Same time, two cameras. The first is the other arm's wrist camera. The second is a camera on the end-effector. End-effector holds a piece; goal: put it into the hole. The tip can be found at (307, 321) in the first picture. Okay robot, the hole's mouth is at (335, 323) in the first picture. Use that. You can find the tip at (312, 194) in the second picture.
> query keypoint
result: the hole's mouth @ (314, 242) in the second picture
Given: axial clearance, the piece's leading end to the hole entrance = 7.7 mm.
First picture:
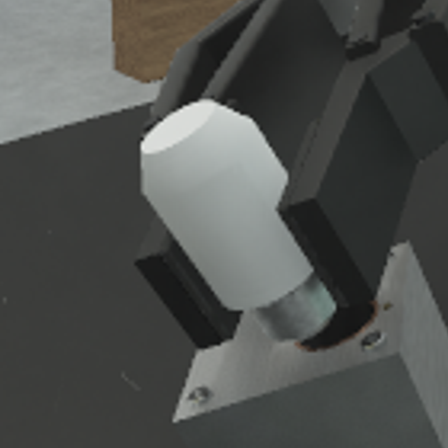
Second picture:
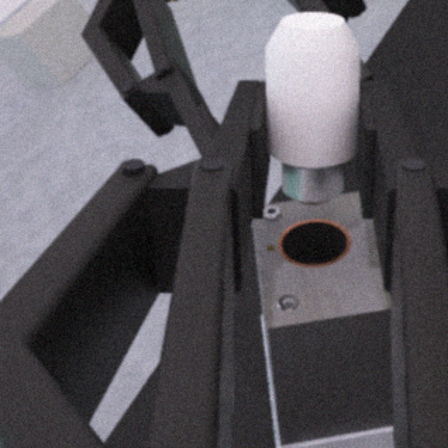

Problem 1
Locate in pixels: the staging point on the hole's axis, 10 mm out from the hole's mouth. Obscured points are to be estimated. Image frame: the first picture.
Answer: (316, 283)

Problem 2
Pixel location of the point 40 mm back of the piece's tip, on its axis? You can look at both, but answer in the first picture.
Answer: (201, 161)

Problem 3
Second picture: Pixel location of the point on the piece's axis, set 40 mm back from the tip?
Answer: (312, 52)

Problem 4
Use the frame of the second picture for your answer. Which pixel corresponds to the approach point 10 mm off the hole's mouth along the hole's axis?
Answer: (312, 211)

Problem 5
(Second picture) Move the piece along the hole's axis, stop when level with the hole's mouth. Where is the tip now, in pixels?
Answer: (314, 217)

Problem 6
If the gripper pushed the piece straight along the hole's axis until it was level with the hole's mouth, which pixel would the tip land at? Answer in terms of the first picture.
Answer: (323, 352)

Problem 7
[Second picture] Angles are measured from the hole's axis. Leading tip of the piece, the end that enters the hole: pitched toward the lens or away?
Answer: Toward the lens

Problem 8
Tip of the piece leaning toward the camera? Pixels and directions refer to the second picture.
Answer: Yes

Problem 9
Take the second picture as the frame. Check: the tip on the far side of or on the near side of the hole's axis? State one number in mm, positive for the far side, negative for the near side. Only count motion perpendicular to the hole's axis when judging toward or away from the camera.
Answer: 10.5

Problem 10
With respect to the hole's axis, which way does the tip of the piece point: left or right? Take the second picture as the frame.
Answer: left

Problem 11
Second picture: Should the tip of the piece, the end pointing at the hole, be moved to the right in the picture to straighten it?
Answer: Yes

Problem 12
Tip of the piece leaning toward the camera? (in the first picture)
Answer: No

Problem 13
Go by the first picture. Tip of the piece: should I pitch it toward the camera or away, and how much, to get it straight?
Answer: Toward, 4.6°
